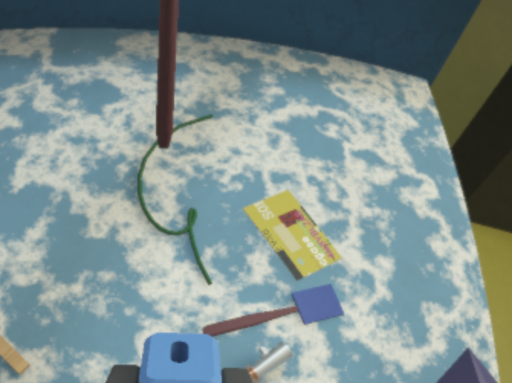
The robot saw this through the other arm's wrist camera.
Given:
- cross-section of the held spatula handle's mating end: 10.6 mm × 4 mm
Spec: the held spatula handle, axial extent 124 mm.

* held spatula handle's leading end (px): (163, 146)
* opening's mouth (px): (179, 351)
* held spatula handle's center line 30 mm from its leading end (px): (168, 24)
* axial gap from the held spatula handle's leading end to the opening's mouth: 58.4 mm
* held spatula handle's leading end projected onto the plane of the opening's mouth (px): (161, 351)
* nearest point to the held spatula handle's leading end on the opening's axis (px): (185, 147)

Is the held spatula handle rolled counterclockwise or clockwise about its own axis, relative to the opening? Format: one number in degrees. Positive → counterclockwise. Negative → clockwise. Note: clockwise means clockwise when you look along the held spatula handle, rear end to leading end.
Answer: 2.4

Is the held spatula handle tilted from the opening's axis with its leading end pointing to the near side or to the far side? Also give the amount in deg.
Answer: near side, 1.0°
